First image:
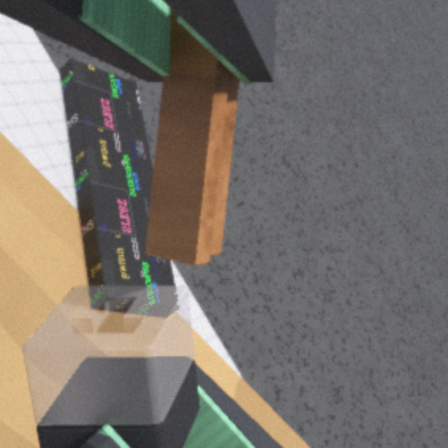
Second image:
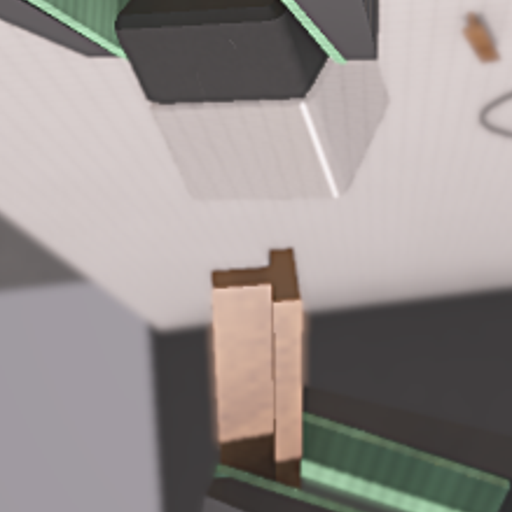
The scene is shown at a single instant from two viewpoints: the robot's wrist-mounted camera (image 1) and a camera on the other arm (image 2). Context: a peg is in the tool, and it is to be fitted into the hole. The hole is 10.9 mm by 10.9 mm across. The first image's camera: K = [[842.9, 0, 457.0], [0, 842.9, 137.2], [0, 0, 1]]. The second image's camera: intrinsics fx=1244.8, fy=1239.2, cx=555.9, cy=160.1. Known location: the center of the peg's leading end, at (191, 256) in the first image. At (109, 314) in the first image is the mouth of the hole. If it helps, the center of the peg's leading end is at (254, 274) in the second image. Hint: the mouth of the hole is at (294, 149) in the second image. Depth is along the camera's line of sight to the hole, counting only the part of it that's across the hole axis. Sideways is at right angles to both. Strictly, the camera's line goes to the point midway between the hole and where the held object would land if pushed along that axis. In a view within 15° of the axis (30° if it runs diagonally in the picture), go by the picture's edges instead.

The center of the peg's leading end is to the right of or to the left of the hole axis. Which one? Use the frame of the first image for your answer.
Right
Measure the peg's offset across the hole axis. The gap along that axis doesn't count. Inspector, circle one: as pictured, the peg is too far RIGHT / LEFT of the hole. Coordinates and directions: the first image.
Right
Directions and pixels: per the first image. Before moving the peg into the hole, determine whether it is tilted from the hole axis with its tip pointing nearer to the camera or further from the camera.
Nearer
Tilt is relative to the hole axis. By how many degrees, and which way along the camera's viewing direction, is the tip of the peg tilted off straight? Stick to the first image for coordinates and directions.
12° toward the camera
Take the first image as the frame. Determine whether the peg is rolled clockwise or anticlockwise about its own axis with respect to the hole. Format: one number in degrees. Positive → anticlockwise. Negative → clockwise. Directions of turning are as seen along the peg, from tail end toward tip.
-25
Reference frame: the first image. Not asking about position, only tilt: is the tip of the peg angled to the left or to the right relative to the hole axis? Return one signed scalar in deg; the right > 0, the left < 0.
-12
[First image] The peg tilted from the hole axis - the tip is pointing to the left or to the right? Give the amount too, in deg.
Left, 12°
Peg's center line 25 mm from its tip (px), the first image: (208, 93)
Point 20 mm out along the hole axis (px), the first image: (93, 192)
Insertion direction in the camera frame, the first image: [-0.01, 0.95, 0.31]
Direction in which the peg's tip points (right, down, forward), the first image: [-0.12, 0.99, 0.04]
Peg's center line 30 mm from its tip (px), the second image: (259, 458)
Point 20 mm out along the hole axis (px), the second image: (342, 274)
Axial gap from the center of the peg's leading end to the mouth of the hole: 8.2 mm
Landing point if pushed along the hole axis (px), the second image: (230, 219)
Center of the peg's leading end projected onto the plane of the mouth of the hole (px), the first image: (196, 303)
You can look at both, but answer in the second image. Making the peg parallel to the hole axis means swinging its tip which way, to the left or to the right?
Left
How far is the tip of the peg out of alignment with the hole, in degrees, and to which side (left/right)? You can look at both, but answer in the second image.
17 degrees, right
